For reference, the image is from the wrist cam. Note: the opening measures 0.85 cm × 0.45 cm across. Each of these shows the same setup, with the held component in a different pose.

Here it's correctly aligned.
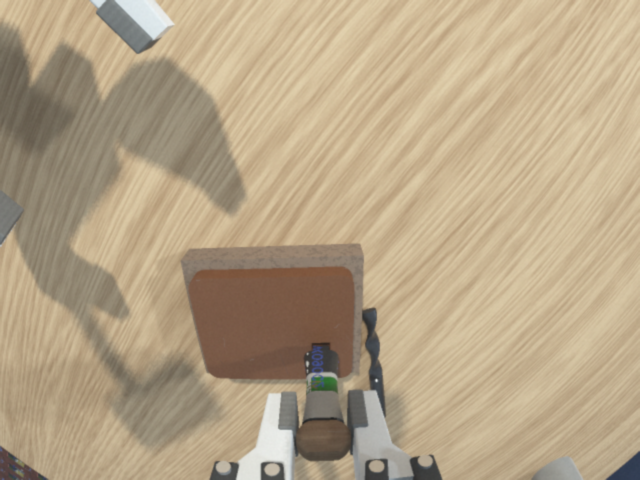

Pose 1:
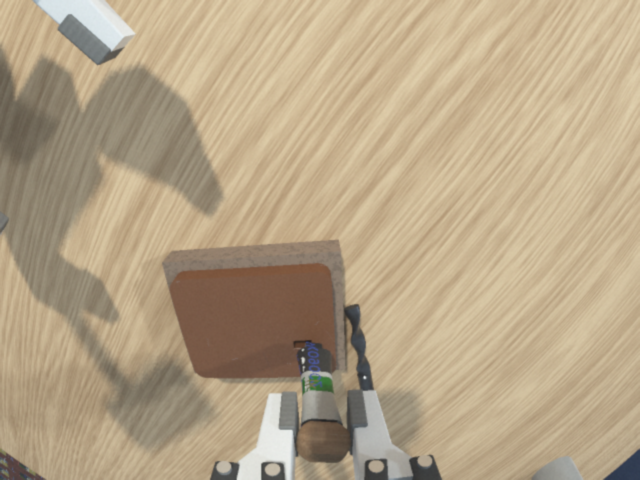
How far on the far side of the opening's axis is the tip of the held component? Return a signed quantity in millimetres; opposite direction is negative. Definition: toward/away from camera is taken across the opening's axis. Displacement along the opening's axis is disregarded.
-1.2
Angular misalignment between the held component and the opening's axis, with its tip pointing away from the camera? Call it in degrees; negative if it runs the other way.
-3
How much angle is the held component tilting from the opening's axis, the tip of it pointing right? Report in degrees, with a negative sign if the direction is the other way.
-4
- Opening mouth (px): [302, 344]
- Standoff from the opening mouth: 1.8 mm

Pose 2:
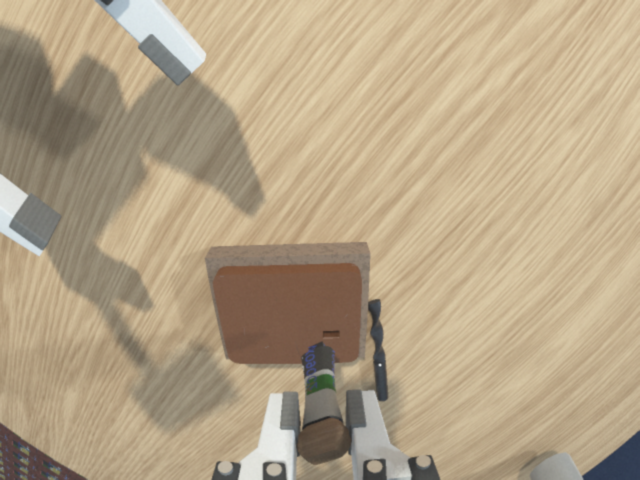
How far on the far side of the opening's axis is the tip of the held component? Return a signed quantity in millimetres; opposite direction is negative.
-9.8
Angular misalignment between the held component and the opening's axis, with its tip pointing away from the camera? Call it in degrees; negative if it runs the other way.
0
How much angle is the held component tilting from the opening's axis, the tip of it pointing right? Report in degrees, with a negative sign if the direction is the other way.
-2
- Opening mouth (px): [331, 334]
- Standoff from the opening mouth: 20.2 mm

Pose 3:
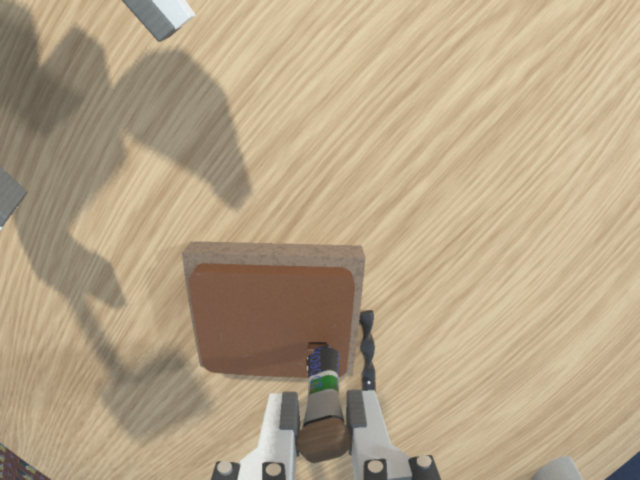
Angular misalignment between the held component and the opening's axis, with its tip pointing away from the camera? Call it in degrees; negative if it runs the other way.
0
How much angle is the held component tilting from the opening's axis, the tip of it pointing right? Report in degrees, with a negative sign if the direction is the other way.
1
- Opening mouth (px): [317, 346]
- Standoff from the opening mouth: 2.0 mm

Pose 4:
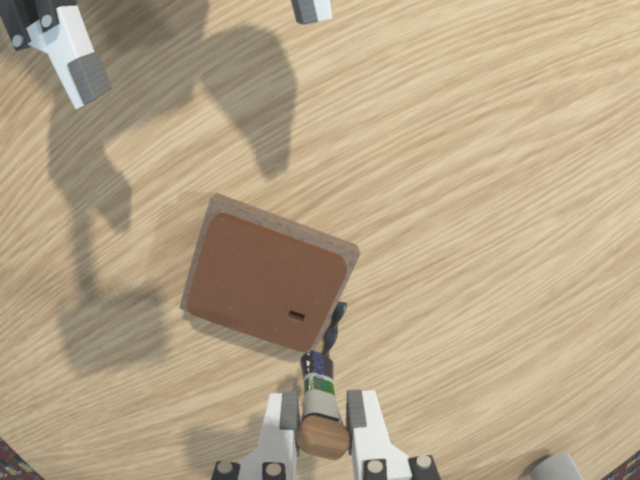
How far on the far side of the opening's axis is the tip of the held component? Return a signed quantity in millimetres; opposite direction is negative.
5.2
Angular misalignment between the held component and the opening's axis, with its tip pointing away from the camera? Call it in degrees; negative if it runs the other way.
1
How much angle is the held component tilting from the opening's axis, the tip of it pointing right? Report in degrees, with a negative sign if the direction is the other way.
-1
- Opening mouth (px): [296, 316]
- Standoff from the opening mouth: 27.8 mm

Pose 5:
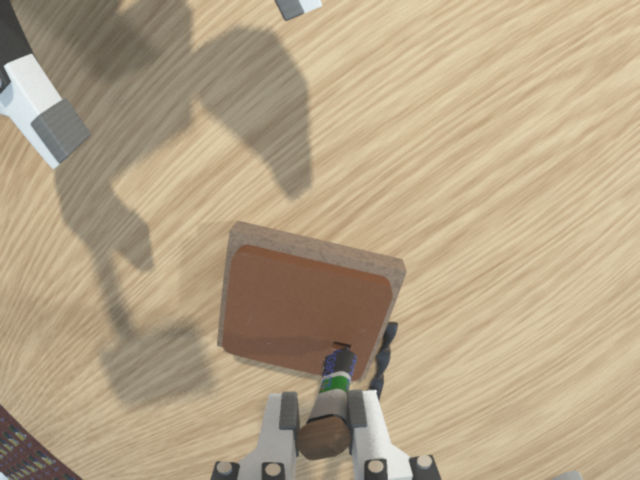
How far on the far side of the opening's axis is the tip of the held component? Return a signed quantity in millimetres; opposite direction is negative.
-1.3
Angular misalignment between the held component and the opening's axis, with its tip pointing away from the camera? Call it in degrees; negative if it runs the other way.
1
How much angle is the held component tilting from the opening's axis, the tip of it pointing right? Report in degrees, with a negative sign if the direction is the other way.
6
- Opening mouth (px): [341, 347]
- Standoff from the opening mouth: 4.9 mm

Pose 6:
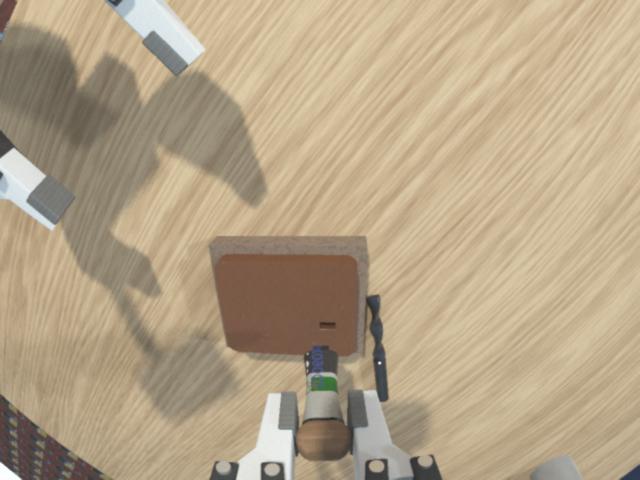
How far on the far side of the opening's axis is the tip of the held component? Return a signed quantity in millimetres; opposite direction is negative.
-4.7
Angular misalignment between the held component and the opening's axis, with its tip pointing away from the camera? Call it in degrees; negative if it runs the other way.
1
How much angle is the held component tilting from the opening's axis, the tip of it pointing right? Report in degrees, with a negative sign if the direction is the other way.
-5
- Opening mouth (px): [327, 326]
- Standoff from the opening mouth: 25.0 mm

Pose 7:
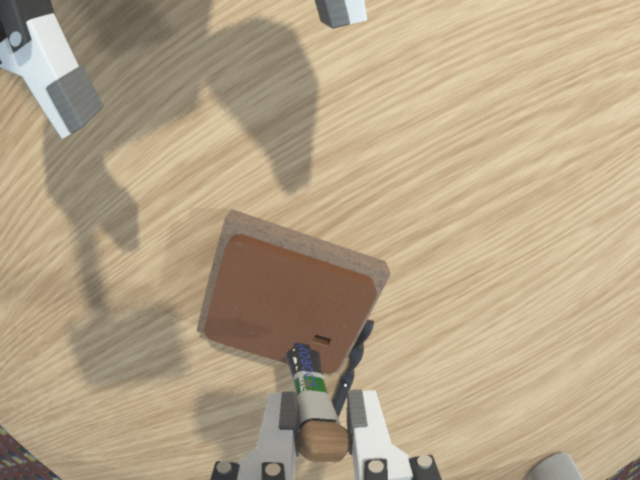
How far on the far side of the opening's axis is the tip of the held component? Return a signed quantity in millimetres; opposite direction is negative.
-6.3
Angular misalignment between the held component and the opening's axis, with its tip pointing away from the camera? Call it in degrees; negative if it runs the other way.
-3
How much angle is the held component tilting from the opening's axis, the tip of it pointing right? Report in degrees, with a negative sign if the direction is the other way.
-10
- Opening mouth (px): [321, 340]
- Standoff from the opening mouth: 12.5 mm
